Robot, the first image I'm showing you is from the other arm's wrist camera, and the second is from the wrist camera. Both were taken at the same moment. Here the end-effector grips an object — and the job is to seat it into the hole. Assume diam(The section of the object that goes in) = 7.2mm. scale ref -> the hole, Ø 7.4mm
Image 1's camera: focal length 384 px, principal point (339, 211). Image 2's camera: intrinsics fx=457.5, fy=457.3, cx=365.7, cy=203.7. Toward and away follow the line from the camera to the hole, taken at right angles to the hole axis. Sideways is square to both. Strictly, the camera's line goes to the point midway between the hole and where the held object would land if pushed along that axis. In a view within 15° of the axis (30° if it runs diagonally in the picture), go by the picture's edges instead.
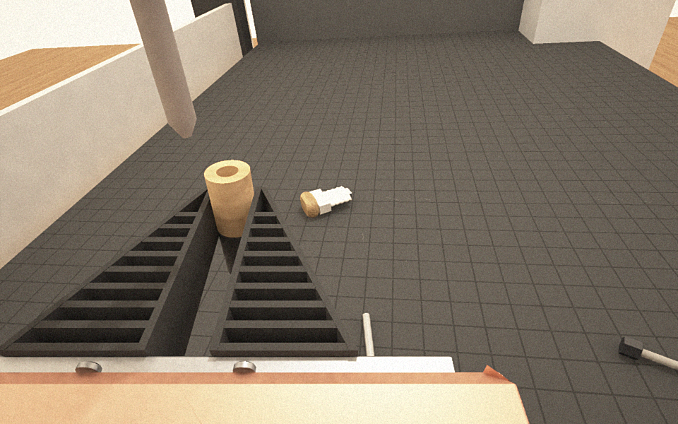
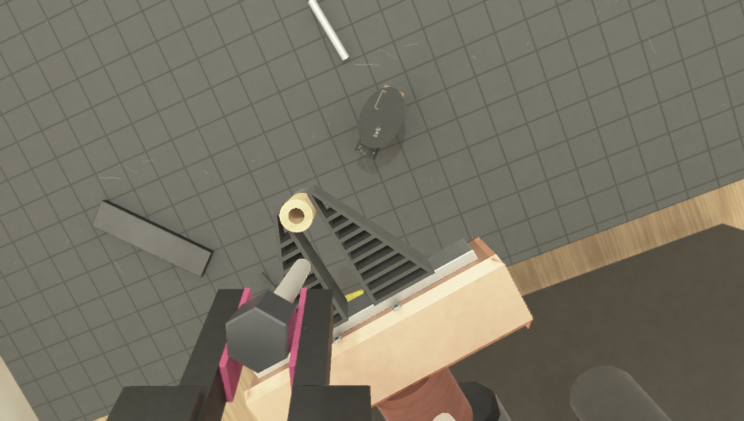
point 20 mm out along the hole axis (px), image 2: (289, 224)
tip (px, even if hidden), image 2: (304, 264)
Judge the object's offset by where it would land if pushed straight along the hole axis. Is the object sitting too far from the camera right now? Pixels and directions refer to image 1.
No
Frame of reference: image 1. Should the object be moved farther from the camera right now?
Yes
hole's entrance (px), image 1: (227, 171)
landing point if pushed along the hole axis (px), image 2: (309, 251)
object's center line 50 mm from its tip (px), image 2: (275, 309)
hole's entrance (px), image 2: (296, 216)
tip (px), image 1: (187, 136)
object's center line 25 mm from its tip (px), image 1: (157, 35)
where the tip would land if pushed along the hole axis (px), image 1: (203, 200)
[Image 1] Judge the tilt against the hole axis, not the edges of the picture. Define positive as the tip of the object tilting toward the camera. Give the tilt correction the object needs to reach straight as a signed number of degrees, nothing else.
-3
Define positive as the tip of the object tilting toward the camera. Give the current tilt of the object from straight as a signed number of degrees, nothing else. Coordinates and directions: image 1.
3
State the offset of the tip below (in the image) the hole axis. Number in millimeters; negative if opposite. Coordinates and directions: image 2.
16.4
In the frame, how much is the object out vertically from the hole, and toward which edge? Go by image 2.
16.4 mm, toward the bottom edge
